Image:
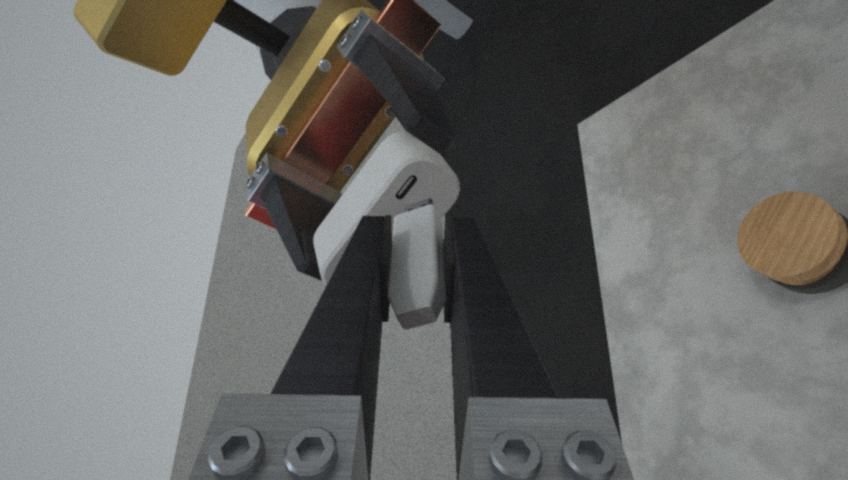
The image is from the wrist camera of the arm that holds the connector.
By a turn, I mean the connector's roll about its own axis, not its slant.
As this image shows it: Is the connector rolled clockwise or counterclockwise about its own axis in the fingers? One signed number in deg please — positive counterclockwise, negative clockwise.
+22.0

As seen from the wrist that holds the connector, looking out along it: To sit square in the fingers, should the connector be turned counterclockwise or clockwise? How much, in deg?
22.0° clockwise

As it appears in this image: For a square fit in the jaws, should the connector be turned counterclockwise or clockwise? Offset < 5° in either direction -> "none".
Clockwise

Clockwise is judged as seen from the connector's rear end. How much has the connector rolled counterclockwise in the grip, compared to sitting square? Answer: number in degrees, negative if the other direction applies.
+22.0
